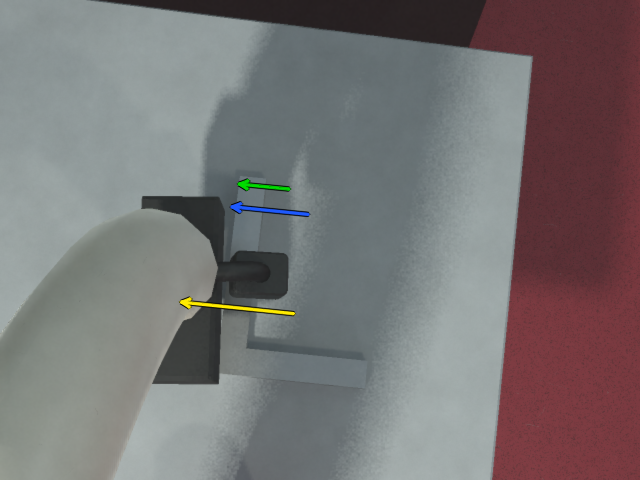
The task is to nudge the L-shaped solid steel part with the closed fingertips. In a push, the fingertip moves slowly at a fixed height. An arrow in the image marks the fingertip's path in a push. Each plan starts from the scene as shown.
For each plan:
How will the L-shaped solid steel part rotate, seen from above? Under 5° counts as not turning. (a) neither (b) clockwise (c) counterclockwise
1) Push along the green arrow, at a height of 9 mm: c
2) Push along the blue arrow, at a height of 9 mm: c
